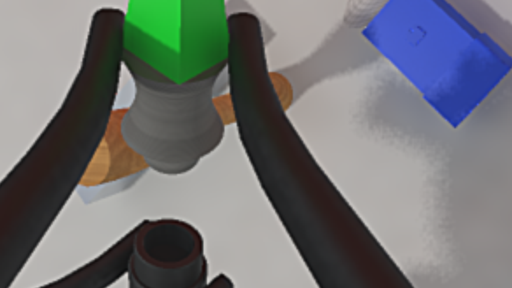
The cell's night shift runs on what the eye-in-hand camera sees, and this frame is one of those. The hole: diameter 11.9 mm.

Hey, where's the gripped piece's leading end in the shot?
(171, 155)

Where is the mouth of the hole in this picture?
(168, 243)

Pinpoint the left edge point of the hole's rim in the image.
(143, 242)

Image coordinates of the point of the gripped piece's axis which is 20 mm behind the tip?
(174, 80)

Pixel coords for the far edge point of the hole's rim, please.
(169, 224)

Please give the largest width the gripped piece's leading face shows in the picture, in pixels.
54

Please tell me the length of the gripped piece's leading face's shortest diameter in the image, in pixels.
37

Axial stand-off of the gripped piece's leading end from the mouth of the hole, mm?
29.5 mm

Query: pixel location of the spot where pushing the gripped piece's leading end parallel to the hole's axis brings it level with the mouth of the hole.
(168, 243)

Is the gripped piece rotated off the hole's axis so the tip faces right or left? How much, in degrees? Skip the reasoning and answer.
0.0 degrees

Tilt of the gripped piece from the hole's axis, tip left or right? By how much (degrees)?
0.0 degrees

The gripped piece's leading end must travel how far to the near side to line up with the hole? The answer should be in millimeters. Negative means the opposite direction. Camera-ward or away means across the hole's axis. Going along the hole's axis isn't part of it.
0.0

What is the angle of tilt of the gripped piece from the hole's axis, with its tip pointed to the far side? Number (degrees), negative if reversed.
0.0
